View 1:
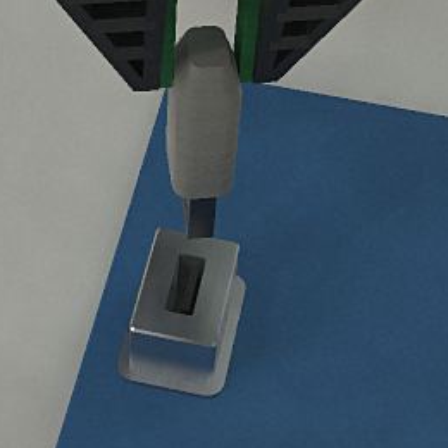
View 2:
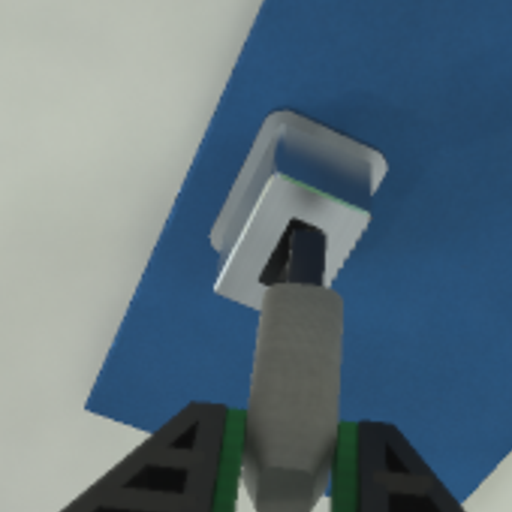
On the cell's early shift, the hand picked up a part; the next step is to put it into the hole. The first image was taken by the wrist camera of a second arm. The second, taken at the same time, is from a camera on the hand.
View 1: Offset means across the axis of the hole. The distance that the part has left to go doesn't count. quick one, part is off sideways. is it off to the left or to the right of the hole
to the right
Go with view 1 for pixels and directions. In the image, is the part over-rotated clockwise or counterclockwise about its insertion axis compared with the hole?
counterclockwise
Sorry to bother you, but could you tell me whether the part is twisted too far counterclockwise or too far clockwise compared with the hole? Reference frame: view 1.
Counterclockwise
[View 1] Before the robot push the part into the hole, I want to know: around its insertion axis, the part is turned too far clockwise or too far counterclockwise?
Too far counterclockwise
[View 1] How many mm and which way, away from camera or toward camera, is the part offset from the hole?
7.1 mm away from the camera.
